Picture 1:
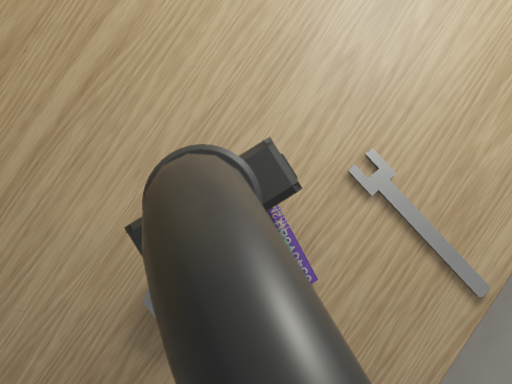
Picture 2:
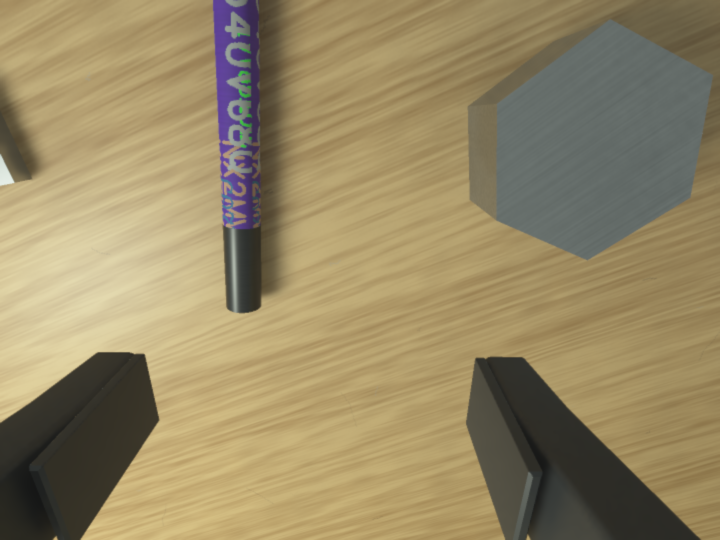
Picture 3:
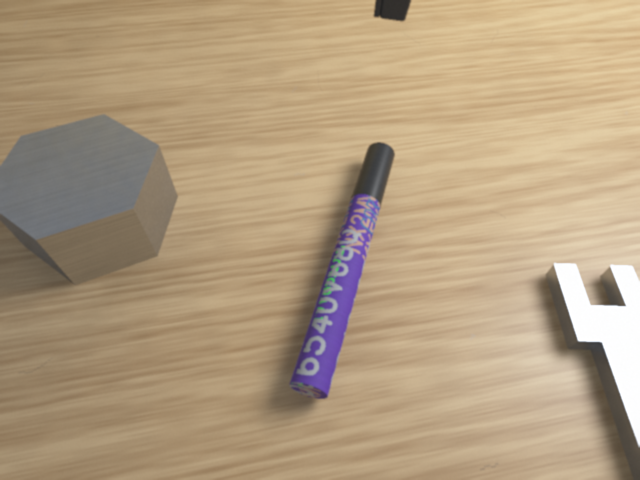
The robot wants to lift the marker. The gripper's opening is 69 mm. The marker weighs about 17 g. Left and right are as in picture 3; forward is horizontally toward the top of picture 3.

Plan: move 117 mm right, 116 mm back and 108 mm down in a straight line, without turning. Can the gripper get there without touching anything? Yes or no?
No
